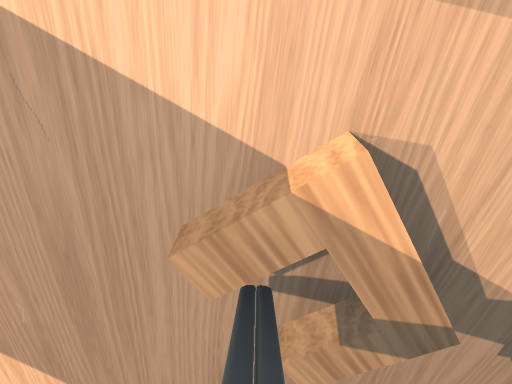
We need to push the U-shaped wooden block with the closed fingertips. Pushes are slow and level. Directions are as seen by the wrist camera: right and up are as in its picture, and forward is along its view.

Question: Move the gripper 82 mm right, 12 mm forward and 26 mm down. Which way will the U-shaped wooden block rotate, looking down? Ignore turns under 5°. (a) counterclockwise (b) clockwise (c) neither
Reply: a

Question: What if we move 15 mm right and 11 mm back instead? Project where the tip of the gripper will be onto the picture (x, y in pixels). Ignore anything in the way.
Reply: [296, 303]

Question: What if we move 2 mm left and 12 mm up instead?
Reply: [250, 264]
